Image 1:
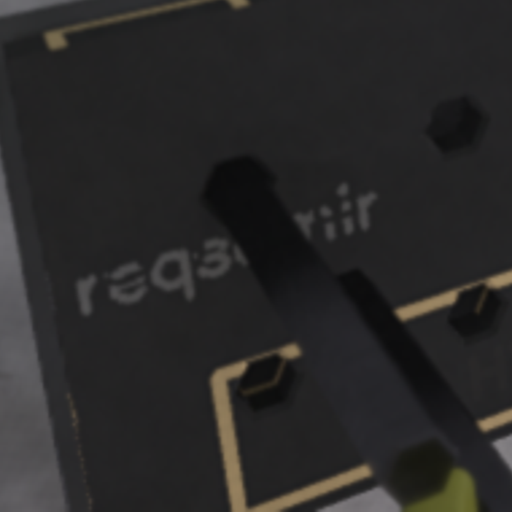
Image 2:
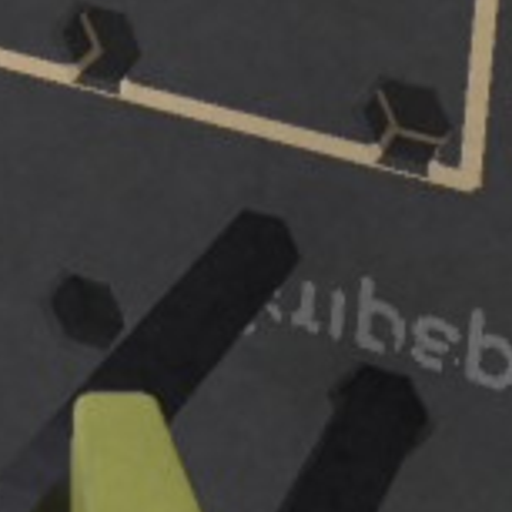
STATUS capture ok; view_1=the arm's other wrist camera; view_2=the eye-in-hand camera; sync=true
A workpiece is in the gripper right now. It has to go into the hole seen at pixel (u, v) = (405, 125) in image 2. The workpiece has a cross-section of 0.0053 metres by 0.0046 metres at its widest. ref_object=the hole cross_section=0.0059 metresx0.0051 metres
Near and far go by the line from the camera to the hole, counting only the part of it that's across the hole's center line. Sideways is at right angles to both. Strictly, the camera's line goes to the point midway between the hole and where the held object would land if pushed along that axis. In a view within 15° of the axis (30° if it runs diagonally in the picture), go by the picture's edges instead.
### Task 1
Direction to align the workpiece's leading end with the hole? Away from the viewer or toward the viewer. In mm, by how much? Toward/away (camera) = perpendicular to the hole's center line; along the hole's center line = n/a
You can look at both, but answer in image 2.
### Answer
11.1 mm toward
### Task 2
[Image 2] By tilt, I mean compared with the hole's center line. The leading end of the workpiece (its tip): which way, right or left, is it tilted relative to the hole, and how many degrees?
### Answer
Right, 3°
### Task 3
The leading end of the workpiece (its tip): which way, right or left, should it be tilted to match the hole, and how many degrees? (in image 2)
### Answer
Left, 3°
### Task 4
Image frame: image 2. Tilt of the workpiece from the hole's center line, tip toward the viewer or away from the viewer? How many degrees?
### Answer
3 degrees away
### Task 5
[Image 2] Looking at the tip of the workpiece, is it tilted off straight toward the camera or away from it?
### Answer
Away
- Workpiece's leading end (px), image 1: (346, 292)
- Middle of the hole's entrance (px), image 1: (267, 385)
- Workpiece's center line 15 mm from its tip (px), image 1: (410, 384)
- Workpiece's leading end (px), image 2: (263, 246)
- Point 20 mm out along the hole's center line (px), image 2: (303, 281)
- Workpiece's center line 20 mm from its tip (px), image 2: (135, 394)
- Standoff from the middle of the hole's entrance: 3.4 mm
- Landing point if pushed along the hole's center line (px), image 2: (281, 221)
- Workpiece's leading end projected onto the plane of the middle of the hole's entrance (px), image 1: (334, 275)
